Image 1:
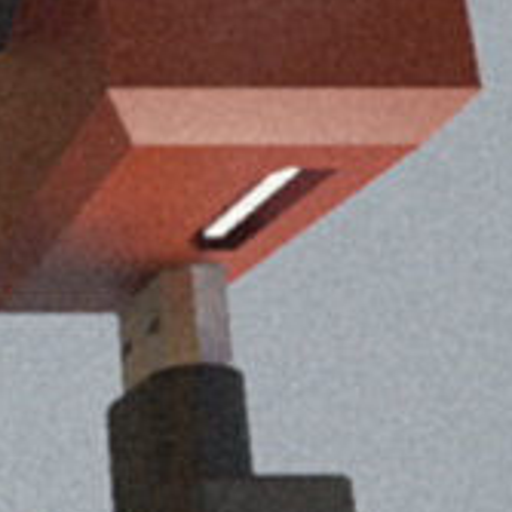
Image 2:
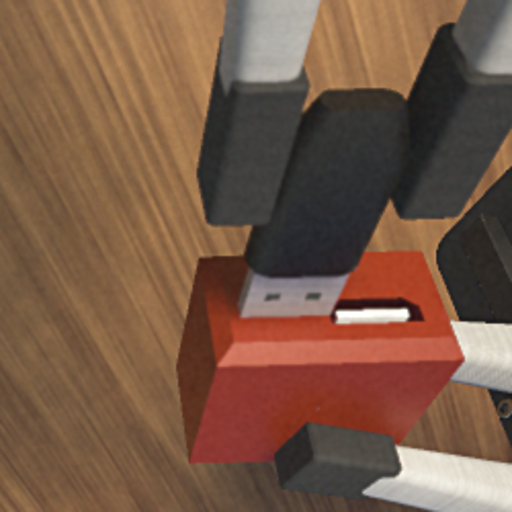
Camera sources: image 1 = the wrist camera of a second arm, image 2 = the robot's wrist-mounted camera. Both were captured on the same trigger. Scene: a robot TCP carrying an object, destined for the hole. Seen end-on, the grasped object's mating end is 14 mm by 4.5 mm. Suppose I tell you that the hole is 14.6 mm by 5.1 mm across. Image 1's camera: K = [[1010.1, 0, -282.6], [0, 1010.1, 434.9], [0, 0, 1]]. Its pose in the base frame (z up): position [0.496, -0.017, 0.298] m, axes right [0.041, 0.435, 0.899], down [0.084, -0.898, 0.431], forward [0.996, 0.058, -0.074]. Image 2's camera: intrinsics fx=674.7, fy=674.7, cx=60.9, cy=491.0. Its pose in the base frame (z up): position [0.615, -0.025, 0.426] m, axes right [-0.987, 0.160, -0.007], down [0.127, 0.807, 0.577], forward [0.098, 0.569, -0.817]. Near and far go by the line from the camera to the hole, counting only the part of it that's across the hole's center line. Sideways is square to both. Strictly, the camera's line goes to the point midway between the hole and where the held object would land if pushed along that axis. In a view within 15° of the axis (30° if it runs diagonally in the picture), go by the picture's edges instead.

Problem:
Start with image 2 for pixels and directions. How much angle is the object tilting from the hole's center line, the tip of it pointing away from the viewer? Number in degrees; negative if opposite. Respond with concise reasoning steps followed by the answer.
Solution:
If it were straight, the object would be seen about 46° from end-on
It's seen about 48° from end-on
Its rear end leans 48 - 46 = 2° away from the viewer, so its tip points toward the viewer
=> -2

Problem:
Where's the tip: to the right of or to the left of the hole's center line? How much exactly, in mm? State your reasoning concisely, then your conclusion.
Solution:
Tip at (281, 306), hole at (374, 310)
Gap along the axis ≈ 0.9 mm
Pushed straight in, it lands at (280, 311)
Its miss has a component of 85.4 px to the left
Scale that way ≈ 6.5 px/mm
Offset = 85.4 / 6.5 = 13.1 mm
=> left, 13.1 mm

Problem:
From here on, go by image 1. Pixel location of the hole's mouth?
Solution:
(249, 213)

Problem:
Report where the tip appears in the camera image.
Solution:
(162, 293)

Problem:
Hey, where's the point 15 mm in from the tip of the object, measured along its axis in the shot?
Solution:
(175, 456)

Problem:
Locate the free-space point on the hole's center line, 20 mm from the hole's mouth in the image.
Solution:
(281, 472)

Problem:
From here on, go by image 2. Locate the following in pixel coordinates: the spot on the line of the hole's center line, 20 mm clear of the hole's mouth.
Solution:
(433, 202)

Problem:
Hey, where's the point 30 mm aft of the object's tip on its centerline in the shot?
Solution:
(354, 120)

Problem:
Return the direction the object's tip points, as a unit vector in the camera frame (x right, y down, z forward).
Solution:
[-0.01, 0.51, 0.86]

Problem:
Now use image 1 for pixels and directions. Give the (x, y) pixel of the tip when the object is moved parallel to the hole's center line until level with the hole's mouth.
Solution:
(161, 284)
